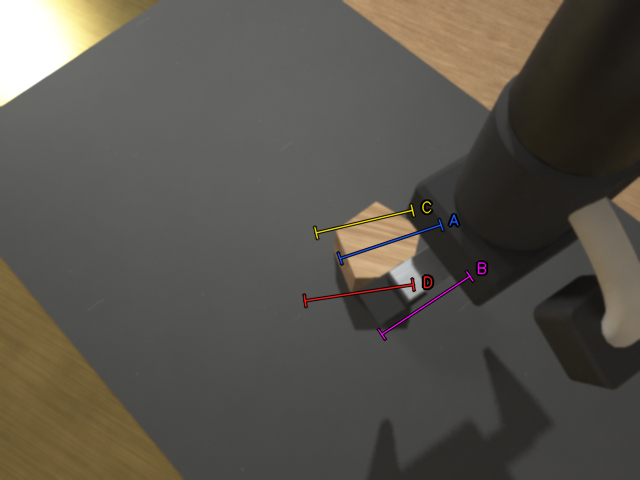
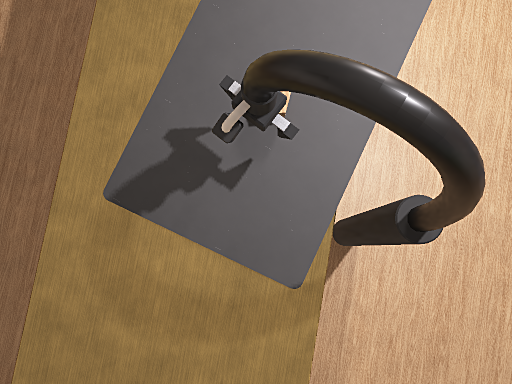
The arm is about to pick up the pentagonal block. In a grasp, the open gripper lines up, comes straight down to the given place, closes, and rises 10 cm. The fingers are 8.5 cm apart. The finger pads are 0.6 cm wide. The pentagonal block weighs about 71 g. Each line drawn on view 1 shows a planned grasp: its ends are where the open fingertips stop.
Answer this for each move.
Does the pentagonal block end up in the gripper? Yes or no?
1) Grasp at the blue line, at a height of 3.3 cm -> Yes
